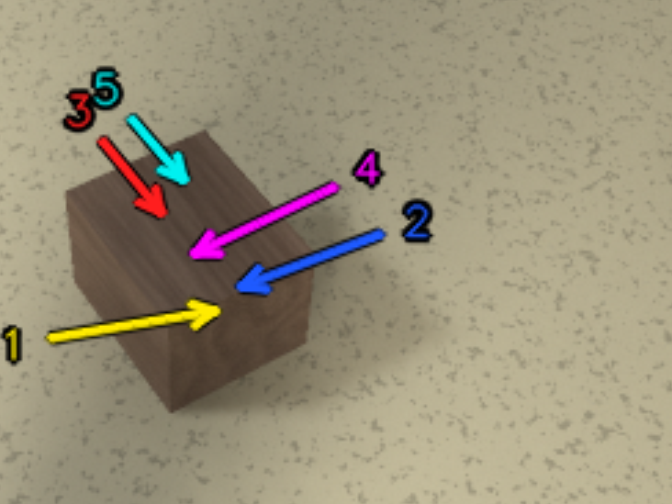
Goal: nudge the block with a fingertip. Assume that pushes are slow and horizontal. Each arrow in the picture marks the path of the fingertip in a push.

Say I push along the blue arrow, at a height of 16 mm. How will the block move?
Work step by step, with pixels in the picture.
The push goes from [379, 234] to [242, 286].
In the picture, it goes mostly left.
The center of mass is at [187, 268]. Projected to the push's height, it's at [187, 279].
The push's line passes below the center of mass.
Pushing left, below the center of mass, turns it clockwise.
Answer: It slides, and turns clockwise by about 10° (seen from above).
